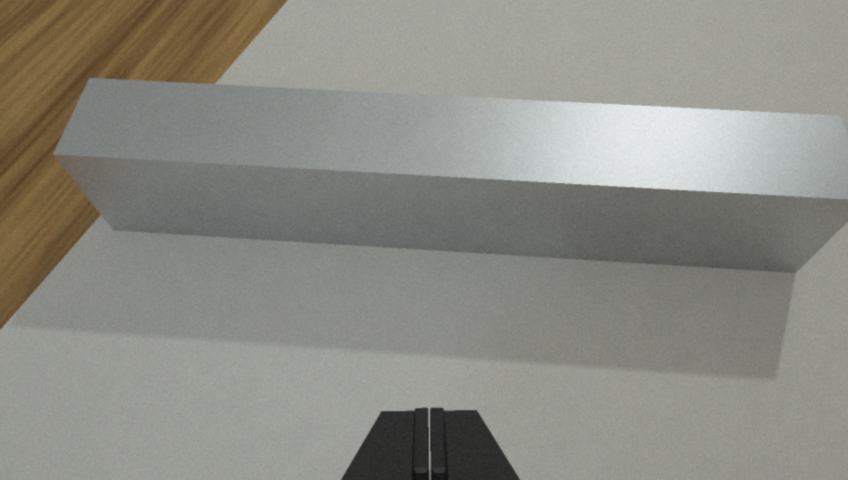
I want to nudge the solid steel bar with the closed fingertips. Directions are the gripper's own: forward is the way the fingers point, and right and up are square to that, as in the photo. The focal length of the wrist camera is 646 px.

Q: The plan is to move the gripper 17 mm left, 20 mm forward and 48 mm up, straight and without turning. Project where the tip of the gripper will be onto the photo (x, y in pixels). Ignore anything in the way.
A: (330, 146)

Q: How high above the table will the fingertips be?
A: 42 mm

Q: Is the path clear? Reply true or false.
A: true

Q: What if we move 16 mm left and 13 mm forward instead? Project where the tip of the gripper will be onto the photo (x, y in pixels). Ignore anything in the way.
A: (341, 410)

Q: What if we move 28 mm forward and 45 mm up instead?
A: (426, 159)

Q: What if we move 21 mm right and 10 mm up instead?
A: (556, 388)

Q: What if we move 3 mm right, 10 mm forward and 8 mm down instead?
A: (444, 456)
